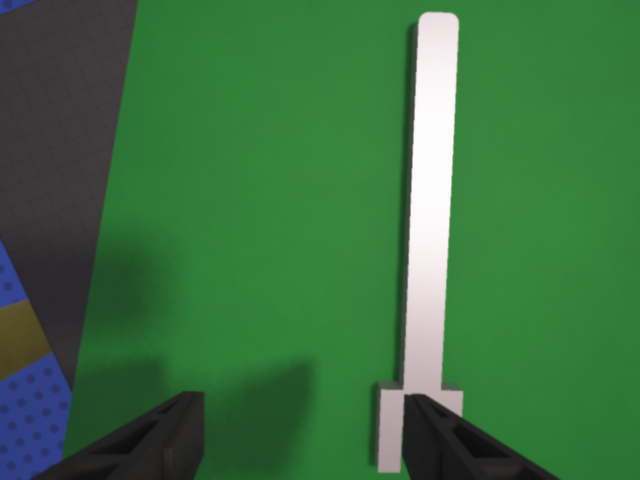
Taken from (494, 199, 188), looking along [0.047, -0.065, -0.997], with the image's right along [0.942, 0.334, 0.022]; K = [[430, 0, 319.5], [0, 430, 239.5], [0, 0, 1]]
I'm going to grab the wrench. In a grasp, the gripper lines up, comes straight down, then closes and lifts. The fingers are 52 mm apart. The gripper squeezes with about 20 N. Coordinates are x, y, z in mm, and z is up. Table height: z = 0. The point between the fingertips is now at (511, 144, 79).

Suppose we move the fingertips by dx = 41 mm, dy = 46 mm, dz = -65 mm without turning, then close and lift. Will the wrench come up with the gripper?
No.
